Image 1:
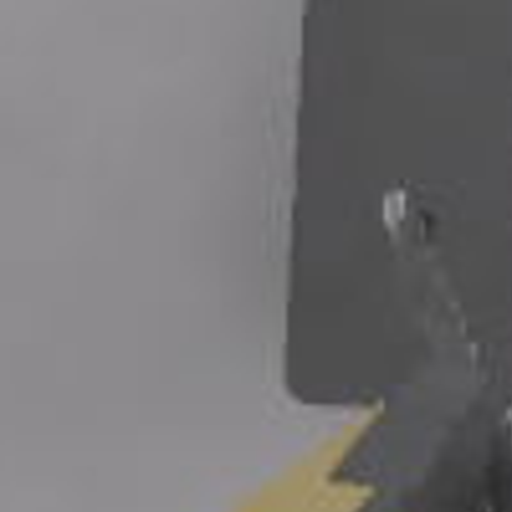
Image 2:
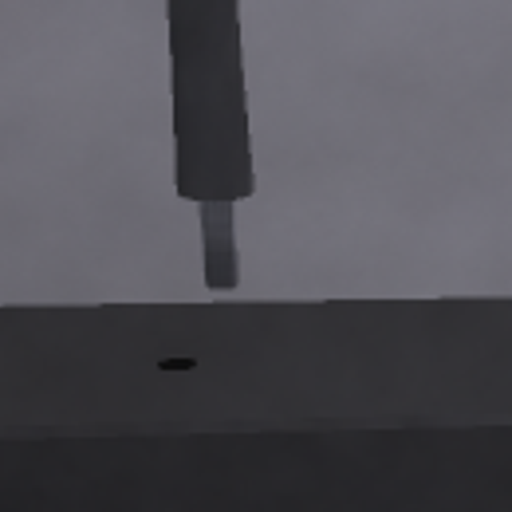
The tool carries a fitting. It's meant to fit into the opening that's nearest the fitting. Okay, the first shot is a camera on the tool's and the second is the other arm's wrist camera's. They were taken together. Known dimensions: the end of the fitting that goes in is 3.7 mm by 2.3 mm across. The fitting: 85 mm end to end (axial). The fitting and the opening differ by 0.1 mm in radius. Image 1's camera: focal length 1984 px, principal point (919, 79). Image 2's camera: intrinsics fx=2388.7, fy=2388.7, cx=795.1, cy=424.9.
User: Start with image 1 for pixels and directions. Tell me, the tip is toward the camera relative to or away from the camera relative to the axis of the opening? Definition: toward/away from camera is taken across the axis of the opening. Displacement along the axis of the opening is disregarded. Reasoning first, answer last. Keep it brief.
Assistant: Image 1: tip at (394, 207), opening at (420, 229)
Image 2: tip at (222, 283), opening at (176, 363)
Let g be the gap along the axis, d the offset away from image 1's camera, and s the offset to the right in image 1
s ≈ -3.4 mm
In image 1 it looks -1.6 mm out along the axis: 0.32 g + 0.95 d + 0.02 s = -1.6
In image 2 it looks 8.5 mm out along the axis: 0.85 g + 0.15 d - 0.5 s = 8.5
Solving: g = 8.8 mm, d = -4.6 mm
So: Toward
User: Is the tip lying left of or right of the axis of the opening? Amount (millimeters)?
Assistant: Left, 3.4 mm
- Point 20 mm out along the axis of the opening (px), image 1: (403, 288)
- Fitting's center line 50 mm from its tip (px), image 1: (467, 383)
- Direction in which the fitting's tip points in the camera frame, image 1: [-0.36, -0.25, 0.90]
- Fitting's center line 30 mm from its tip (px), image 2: (206, 62)
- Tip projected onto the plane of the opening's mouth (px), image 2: (225, 351)
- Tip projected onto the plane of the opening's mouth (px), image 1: (402, 184)
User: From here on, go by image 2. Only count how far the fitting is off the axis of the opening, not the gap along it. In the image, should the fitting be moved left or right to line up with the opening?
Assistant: Left
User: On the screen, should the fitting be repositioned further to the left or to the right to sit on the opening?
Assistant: It should be repositioned further to the left.
